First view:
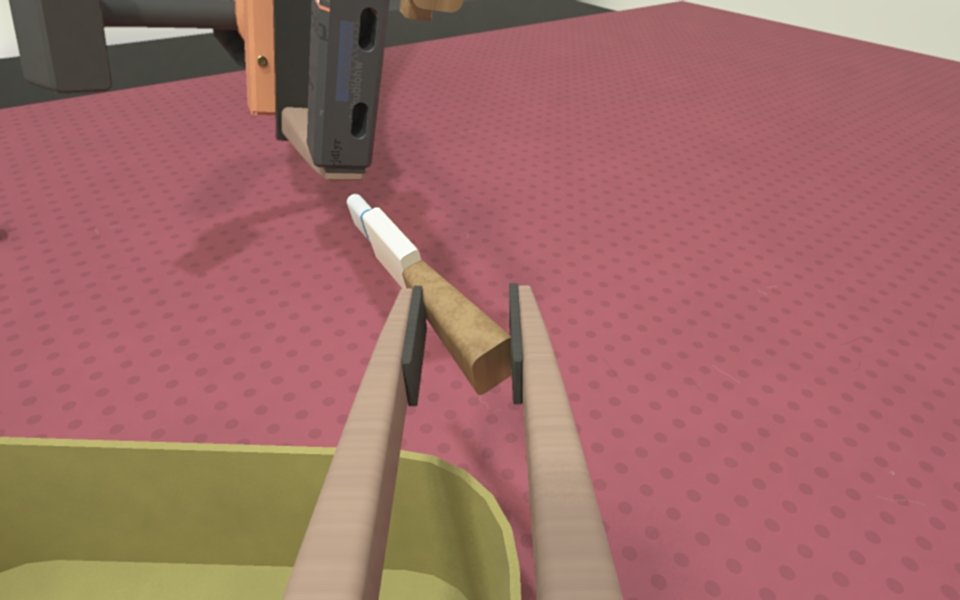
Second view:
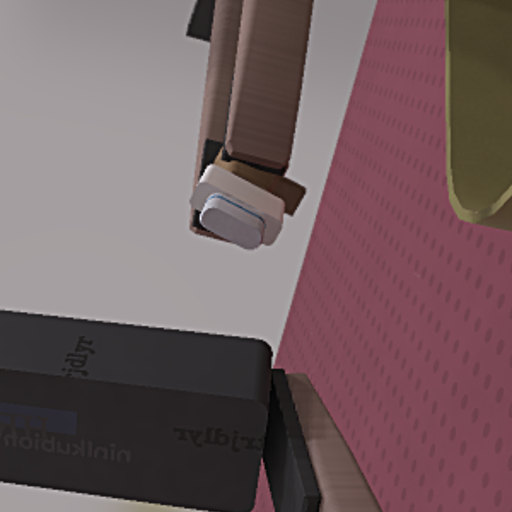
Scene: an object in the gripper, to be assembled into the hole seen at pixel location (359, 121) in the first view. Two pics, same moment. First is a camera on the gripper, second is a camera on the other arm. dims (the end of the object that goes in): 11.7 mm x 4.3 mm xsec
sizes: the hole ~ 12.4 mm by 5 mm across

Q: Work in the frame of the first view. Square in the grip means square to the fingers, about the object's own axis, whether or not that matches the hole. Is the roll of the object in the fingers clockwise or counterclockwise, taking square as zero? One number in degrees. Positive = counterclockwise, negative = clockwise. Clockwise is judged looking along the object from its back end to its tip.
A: 4
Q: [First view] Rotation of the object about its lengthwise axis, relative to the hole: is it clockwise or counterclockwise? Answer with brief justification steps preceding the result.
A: Across its tip, its midline runs from (350, 213) to (363, 206)
Matched to the hole, that would run from (350, 210) to (363, 208)
So it's rolled about 22° counterclockwise
So: Counterclockwise
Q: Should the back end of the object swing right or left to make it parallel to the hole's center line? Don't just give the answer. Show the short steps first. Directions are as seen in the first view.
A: Tip at (356, 209)
50 mm back along its center line: (453, 320)
If it were straight, that would be at (404, 326)
The difference has a component of 47.1 px right
At about 4.33 px/mm, that's 47.1 / 4.33 = 10.9 mm
Its back end leans asin(10.9 / 50) = 13° that way, so its tip points left
So: Left
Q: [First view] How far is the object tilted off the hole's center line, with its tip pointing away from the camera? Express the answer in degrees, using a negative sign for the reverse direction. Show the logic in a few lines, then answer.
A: If it were straight, the object would be seen about 34° from end-on
It's seen about 43° from end-on
Its back end leans 43 - 34 = 9° away from the camera, so its tip points toward the camera
So: -9
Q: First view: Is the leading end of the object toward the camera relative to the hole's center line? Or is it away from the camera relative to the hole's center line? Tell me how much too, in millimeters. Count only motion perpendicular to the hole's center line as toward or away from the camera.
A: Away, 4.8 mm
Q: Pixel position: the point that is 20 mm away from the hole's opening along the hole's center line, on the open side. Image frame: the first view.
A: (374, 149)
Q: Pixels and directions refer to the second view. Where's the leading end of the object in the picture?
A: (231, 228)
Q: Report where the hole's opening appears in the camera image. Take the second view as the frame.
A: (139, 395)
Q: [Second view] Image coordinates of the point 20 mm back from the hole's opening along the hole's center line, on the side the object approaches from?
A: (157, 322)
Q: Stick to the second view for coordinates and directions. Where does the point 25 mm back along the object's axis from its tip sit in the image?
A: (239, 200)
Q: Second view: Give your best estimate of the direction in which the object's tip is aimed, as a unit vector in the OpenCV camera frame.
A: [-0.21, 0.36, -0.91]
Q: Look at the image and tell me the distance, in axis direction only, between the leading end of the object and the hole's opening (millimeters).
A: 38.6 mm
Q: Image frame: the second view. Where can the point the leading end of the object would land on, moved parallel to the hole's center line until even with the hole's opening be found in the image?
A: (210, 355)
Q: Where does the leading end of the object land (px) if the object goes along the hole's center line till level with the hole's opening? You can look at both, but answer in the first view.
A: (331, 147)
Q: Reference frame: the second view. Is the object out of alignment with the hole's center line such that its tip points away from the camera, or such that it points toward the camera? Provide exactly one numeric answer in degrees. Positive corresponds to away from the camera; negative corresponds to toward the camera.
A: -15
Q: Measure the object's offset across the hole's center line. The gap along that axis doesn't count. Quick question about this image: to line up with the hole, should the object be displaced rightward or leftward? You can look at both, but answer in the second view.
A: It should be displaced leftward.
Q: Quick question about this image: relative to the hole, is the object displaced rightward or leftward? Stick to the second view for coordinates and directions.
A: It's displaced rightward.
